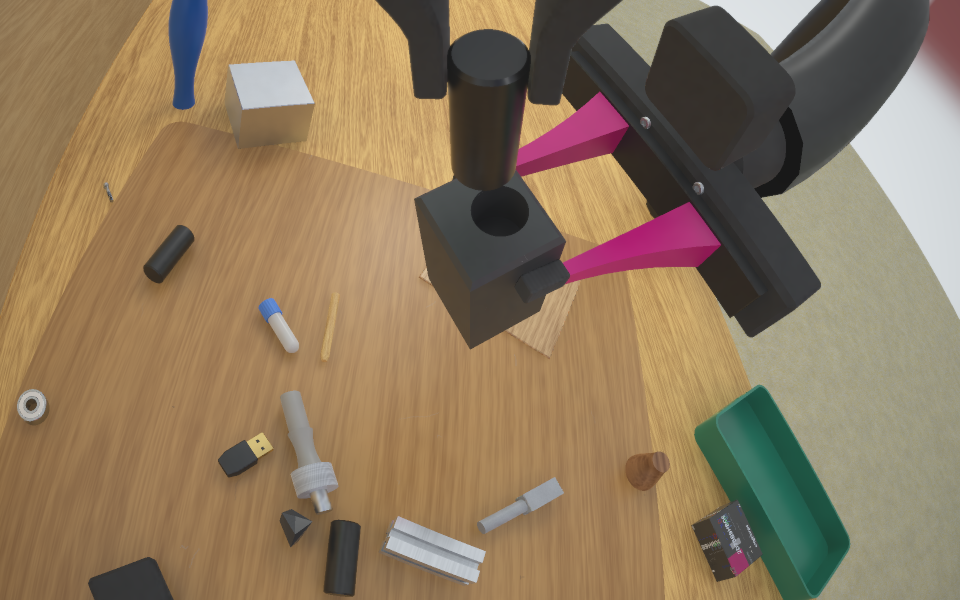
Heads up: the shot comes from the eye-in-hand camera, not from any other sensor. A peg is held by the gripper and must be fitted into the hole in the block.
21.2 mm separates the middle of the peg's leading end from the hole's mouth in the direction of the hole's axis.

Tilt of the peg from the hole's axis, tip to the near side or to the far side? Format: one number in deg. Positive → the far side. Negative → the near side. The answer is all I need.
-0.1

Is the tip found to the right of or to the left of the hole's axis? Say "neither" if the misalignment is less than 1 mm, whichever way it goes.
Left

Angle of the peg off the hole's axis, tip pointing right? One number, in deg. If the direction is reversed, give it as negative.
-0.3

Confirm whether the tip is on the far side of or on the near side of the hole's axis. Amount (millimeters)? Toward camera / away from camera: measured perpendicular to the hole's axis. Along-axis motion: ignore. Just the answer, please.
1.7 mm to the far side

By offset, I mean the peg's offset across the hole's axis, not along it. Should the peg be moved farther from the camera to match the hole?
No

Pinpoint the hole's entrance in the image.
[500, 210]

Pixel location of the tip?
[483, 165]

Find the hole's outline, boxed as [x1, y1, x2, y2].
[470, 185, 529, 236]

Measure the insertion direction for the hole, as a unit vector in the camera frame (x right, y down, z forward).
[-0.02, 0.34, 0.94]

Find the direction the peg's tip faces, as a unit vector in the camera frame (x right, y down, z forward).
[-0.02, 0.34, 0.94]

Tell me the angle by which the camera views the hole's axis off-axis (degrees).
29.3

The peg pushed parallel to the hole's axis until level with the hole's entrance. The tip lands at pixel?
[481, 204]

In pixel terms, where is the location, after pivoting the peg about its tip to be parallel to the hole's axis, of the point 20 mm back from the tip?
[485, 118]

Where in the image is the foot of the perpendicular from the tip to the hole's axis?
[504, 172]

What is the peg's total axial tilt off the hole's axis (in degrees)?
0.3
